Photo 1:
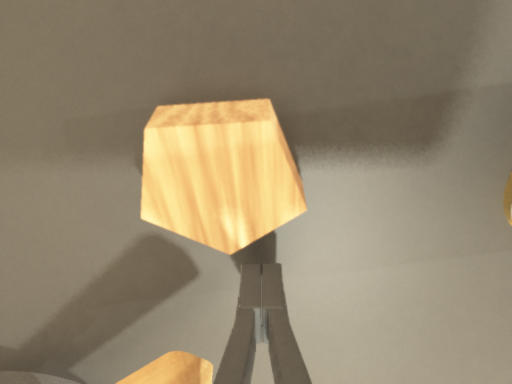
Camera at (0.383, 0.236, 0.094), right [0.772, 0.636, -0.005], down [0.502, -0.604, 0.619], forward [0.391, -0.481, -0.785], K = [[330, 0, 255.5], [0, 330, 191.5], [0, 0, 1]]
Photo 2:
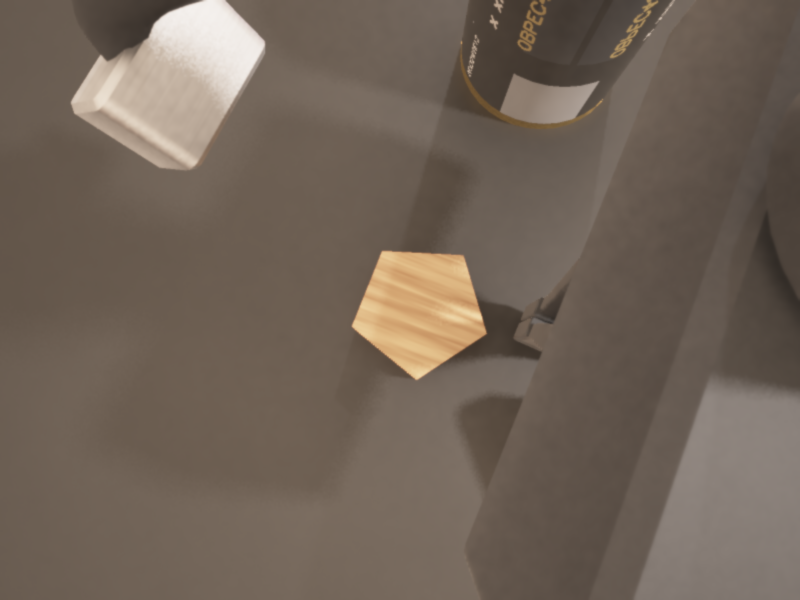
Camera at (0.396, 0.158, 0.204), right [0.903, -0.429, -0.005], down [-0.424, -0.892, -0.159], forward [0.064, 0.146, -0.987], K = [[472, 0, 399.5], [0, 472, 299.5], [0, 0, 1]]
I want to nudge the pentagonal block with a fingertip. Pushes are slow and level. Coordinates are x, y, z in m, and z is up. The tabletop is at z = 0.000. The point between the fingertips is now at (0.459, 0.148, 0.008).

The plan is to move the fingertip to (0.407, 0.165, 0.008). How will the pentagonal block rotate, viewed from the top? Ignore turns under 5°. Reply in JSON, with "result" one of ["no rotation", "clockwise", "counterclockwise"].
{"result": "clockwise"}

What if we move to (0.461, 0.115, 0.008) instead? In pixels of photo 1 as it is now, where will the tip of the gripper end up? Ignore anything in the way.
(221, 316)
